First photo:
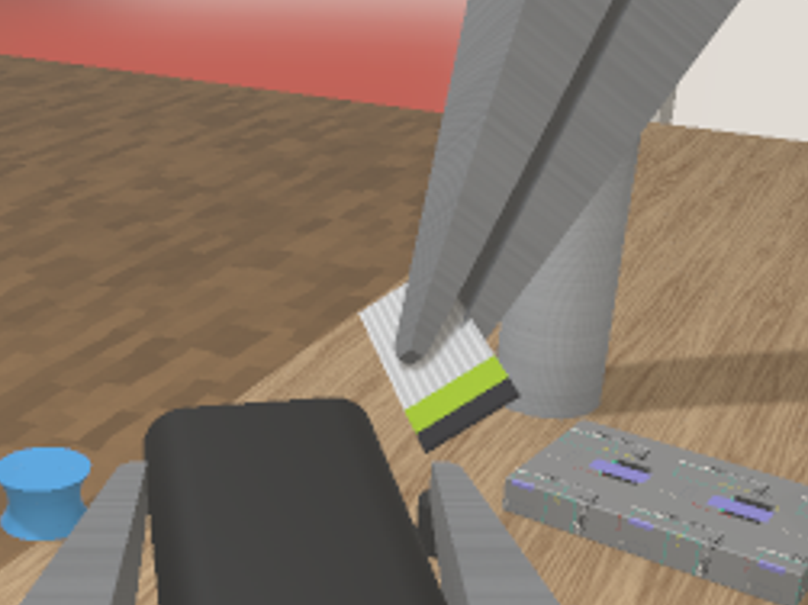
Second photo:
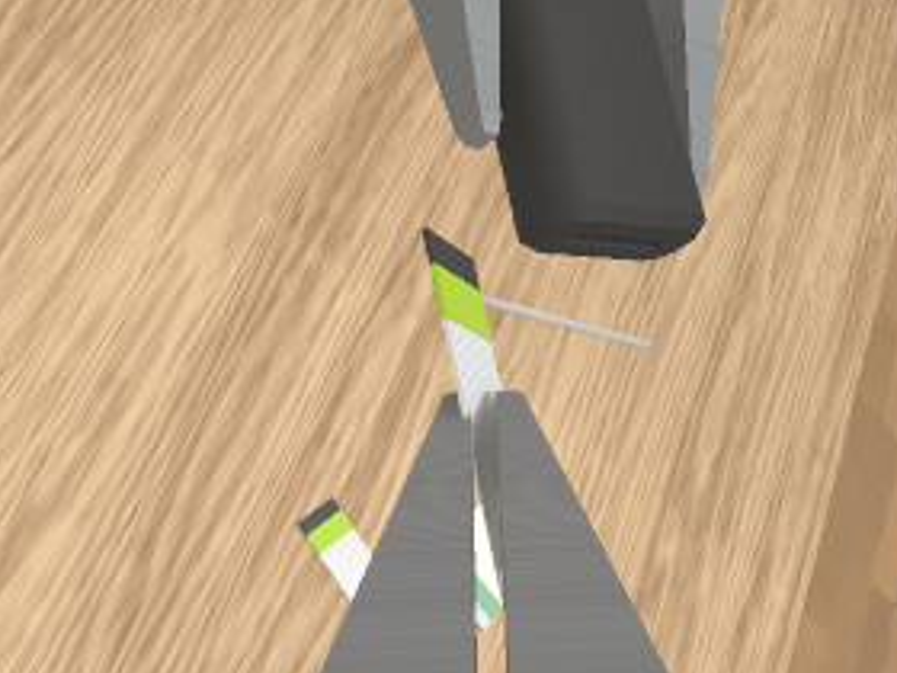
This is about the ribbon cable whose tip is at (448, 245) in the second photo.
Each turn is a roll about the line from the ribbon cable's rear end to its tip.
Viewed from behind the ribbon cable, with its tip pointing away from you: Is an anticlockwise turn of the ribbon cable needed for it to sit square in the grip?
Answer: no
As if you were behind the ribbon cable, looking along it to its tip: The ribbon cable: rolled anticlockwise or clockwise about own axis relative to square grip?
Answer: anticlockwise
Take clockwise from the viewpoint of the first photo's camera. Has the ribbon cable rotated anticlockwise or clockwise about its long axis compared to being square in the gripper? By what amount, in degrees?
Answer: 22° clockwise
